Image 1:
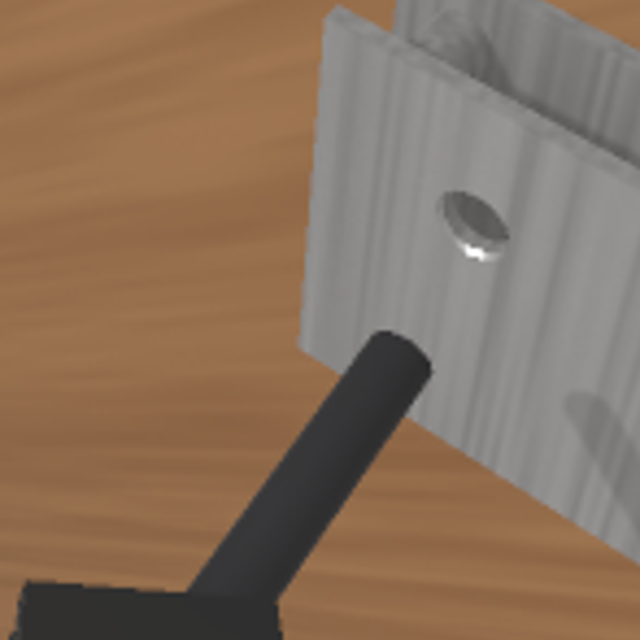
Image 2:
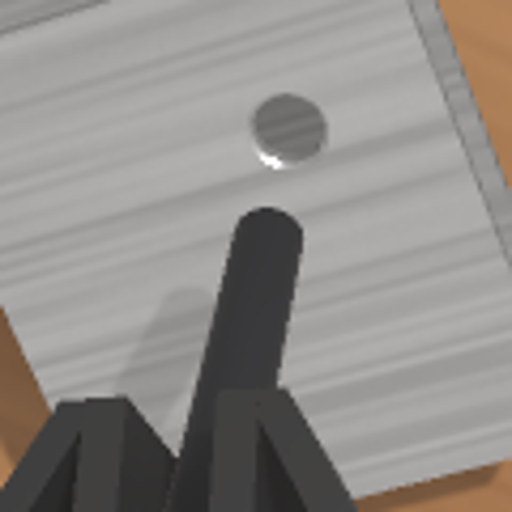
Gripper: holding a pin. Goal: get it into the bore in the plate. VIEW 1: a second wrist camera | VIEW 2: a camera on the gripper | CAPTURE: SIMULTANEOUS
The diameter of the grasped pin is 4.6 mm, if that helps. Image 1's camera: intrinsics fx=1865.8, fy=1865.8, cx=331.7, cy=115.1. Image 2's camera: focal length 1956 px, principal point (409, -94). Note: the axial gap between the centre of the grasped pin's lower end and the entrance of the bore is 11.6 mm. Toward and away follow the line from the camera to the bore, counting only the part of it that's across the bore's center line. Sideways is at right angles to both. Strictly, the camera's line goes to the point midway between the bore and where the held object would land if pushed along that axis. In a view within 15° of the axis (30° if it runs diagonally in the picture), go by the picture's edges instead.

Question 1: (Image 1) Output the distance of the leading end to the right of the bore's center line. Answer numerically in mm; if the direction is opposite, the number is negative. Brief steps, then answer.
Leading end at (400, 357), bore at (472, 225)
Gap along the axis ≈ 11.6 mm
Pushed straight in, it lands at (498, 244)
Its miss has a component of 32.3 px right
Scale that way ≈ 15.14 px/mm
Offset = 32.3 / 15.14 = 2.1 mm
So: 2.1
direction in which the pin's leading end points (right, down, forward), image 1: [0.51, -0.61, 0.60]
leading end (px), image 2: (268, 237)
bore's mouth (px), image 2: (287, 131)
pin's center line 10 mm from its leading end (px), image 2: (248, 329)
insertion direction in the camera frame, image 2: [0.08, -0.32, 0.94]
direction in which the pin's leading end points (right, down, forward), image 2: [0.05, -0.40, 0.92]
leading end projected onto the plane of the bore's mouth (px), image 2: (293, 159)
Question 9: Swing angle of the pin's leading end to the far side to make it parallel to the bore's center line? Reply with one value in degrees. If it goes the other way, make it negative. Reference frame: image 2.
4
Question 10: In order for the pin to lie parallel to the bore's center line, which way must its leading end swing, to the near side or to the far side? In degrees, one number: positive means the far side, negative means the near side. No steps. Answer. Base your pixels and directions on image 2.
4
